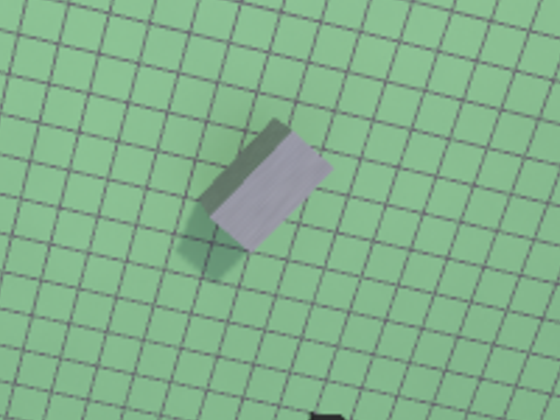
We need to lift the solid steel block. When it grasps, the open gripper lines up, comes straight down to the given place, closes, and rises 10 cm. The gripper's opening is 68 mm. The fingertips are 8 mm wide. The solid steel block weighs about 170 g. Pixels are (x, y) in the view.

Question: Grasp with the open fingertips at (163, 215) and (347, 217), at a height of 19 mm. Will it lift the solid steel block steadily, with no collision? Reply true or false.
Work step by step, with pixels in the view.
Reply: Way in: clear.
The fingers overlap it by 5 mm from their tips.
Width at the pads: 29 mm
Once gripped, the pads press on it about 10° from head-on.
Weight: about 170 g
Center of mass: (263, 183), 13 mm horizontally from the middle of where it's gripped
The pads can hold that.
Answer: true
